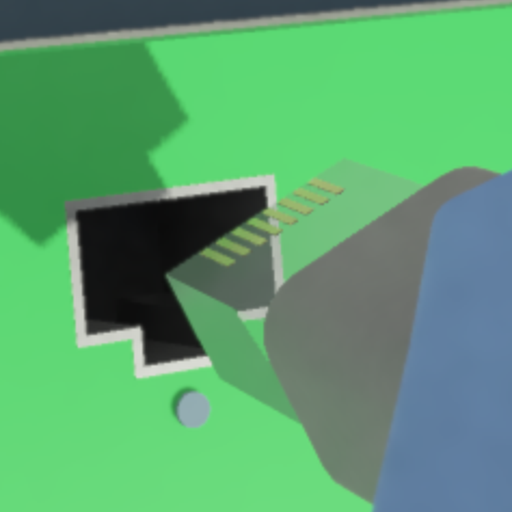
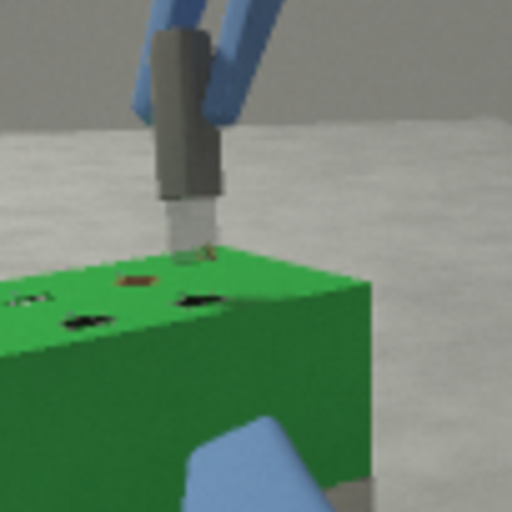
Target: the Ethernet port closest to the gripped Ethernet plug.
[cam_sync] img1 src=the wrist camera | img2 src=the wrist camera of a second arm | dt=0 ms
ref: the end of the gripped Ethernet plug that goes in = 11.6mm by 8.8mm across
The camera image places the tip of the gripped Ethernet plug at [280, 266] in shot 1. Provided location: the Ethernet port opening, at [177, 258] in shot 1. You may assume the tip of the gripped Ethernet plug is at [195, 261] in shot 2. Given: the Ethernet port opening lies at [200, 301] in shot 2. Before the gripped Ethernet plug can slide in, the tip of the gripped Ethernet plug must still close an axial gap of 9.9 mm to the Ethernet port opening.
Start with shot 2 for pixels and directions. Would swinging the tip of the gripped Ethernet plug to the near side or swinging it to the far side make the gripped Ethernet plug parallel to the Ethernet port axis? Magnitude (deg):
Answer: far side, 9°
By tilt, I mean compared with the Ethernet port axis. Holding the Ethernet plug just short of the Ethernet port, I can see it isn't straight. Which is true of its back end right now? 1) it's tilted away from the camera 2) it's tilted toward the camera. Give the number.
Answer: 1
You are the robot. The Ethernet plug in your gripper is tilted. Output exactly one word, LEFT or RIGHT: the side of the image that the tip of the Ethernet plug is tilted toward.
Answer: RIGHT
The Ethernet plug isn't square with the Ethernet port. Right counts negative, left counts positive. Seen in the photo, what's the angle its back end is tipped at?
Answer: 2°
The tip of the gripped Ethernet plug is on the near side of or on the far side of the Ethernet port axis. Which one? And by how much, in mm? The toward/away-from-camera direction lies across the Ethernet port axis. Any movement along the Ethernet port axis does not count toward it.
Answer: near side, 0.5 mm
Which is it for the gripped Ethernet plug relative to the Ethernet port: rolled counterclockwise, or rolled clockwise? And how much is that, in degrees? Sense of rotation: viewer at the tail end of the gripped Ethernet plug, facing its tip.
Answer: counterclockwise, 26°
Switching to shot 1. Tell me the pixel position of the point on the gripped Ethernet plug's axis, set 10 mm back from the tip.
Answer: [366, 304]
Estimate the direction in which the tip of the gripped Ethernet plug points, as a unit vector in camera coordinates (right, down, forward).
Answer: [-0.48, -0.08, 0.87]
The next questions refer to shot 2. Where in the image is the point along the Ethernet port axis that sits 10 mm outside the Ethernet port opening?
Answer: [199, 260]
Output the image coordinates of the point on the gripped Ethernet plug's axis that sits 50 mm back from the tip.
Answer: [181, 50]
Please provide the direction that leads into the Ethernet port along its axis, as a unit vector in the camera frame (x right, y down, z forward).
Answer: [0.04, 0.97, 0.22]
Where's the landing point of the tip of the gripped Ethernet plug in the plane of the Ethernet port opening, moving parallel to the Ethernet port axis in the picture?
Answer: [196, 302]
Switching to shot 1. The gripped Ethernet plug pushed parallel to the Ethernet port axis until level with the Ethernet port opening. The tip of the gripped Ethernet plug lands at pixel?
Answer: [197, 258]
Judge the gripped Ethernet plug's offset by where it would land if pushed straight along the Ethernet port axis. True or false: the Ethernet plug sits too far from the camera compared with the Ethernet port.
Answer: True
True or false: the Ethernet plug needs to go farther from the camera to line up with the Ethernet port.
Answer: False
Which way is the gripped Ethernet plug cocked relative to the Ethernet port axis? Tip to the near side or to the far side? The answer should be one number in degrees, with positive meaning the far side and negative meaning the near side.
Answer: 2
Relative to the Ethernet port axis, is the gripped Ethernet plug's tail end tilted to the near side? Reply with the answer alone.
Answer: yes
